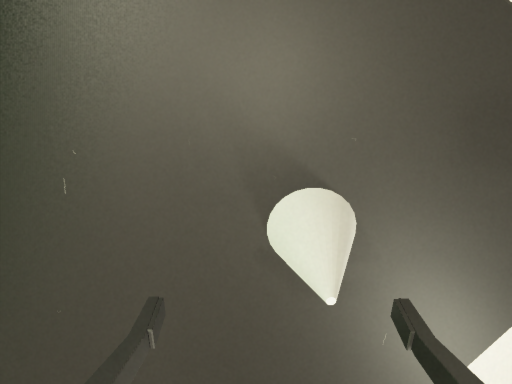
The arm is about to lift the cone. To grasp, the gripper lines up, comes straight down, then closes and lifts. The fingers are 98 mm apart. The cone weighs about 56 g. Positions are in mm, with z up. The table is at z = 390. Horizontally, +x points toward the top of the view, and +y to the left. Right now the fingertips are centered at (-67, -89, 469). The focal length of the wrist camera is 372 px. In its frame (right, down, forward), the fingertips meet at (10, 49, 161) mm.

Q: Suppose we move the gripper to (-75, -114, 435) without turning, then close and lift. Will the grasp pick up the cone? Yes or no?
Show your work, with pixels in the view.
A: Open fingertips: (230, 274) and (416, 275)
Their height above the table: 45 mm
Way in: clear.
The fingers overlap it by 23 mm from their tips.
Width at the pads: 21 mm
Once gripped, the pads press on it about 20° from head-on.
Weight: about 56 g
Center of mass: (315, 244), 2 mm horizontally from the middle of where it's gripped
The pads can hold that.
Answer: Yes
